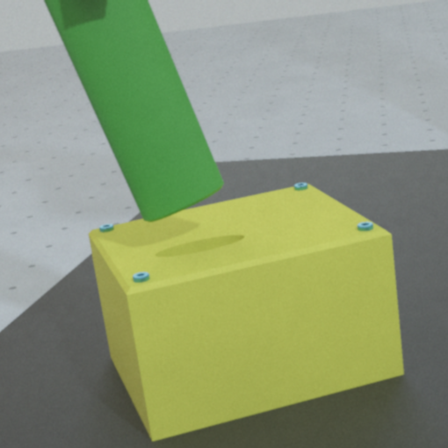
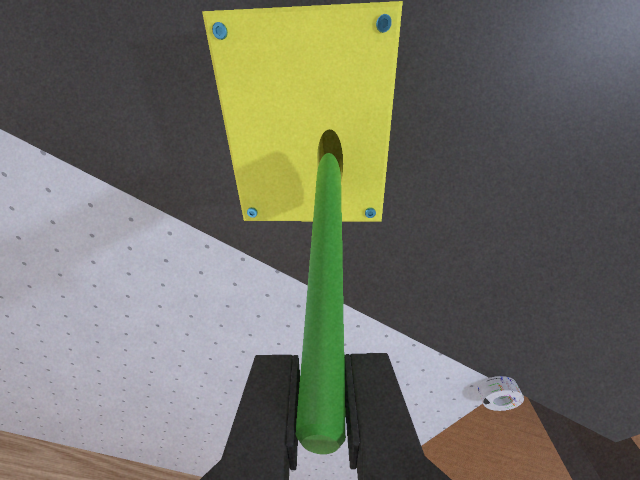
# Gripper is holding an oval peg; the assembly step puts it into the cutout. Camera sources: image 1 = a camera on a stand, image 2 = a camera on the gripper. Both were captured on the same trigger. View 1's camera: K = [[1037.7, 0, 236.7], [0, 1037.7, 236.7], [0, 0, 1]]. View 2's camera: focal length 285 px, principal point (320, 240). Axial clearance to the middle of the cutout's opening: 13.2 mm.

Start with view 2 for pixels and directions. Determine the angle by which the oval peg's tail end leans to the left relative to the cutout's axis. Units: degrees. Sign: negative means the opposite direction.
-3
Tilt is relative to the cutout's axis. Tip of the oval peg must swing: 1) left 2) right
2
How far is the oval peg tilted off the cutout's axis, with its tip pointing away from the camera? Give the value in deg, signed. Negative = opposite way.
-14
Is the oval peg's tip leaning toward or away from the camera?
It's leaning toward the camera.
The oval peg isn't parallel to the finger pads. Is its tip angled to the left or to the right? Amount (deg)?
right, 3 deg
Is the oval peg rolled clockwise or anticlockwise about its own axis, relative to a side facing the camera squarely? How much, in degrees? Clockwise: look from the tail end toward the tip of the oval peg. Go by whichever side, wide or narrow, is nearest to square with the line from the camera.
anticlockwise, 2 deg
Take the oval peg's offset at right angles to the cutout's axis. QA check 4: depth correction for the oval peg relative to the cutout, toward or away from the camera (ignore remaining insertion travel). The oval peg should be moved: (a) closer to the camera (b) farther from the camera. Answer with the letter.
a
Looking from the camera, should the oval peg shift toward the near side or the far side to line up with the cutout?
Near side
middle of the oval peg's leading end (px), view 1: (185, 204)
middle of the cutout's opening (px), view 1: (200, 245)
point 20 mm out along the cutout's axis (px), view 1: (190, 180)
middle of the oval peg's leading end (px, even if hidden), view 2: (328, 182)
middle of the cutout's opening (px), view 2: (330, 164)
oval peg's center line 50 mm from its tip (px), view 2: (325, 300)
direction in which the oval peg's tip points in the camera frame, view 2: [0.04, -0.73, 0.68]
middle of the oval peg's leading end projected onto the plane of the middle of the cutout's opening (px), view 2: (330, 170)
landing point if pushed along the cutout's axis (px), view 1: (192, 247)
